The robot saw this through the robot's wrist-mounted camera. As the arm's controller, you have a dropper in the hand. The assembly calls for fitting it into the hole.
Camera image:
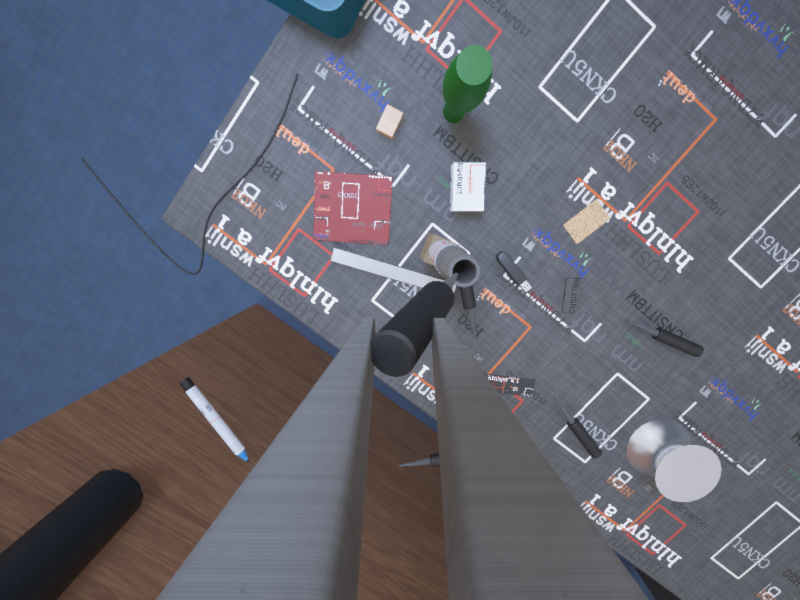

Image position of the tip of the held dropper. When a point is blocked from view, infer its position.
[456, 274]

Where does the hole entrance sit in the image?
[464, 271]

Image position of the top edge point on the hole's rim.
[464, 259]

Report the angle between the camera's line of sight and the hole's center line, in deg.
12

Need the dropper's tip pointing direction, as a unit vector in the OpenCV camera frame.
[0.33, -0.30, 0.89]

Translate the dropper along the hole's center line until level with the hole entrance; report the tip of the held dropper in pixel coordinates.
[449, 267]

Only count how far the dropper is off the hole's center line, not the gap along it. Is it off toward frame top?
Yes

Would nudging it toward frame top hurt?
Yes

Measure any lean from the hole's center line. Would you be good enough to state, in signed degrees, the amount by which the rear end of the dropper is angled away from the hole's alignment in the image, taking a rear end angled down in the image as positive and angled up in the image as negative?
+7°

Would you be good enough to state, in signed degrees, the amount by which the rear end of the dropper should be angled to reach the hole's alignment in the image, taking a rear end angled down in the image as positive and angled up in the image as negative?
-7°

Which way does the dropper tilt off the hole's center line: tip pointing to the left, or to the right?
Right

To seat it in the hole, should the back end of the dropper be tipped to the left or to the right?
right
